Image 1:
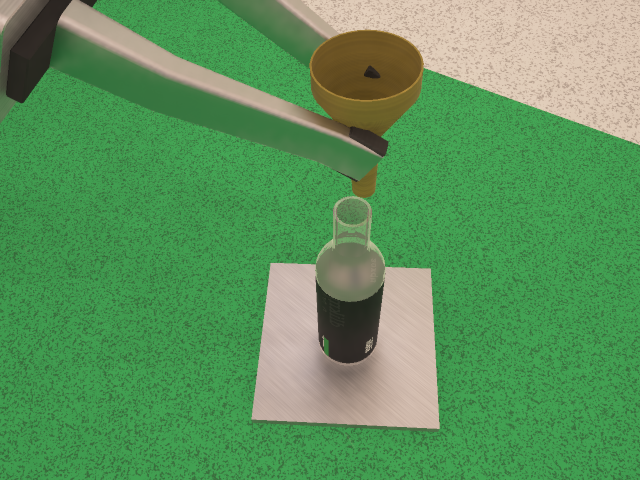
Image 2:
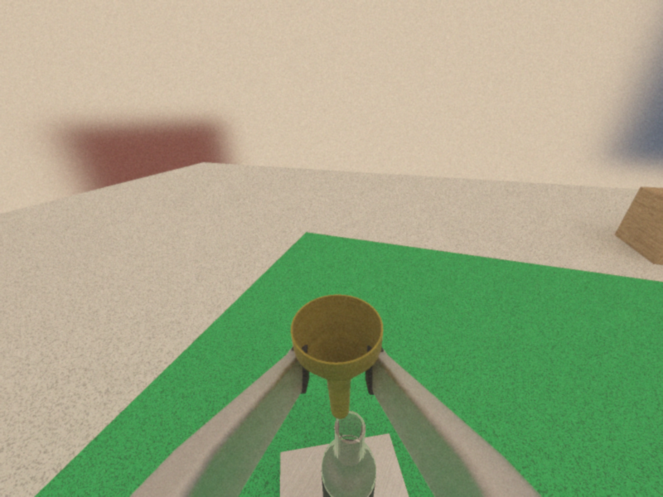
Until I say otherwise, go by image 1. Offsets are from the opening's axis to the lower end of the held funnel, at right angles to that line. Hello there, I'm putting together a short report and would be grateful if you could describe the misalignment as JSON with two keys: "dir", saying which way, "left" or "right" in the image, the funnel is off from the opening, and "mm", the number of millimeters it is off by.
{"dir": "right", "mm": 5}

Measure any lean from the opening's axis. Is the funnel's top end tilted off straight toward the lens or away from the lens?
Away from the lens, 2 degrees.

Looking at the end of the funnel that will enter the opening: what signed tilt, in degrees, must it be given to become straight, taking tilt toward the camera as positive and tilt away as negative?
-2°

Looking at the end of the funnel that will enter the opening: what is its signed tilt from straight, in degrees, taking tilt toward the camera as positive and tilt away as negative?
2°

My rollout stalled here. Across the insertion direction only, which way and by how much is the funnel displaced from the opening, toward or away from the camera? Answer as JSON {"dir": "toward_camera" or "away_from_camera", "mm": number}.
{"dir": "away_from_camera", "mm": 6}
